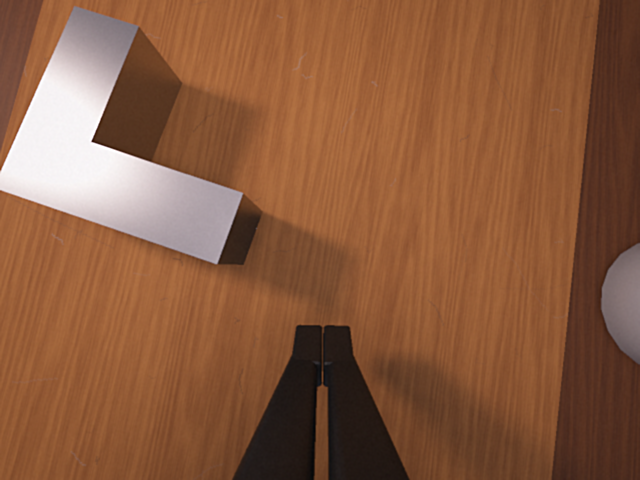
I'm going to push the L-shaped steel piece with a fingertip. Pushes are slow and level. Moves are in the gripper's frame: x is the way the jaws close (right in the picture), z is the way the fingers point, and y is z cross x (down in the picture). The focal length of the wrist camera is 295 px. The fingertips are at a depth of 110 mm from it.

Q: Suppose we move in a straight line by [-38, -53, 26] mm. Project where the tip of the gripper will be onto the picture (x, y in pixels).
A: [228, 179]

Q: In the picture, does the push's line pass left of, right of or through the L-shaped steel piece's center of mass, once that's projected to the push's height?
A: Right of it

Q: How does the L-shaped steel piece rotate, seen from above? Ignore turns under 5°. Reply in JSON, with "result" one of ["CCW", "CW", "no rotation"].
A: {"result": "CCW"}
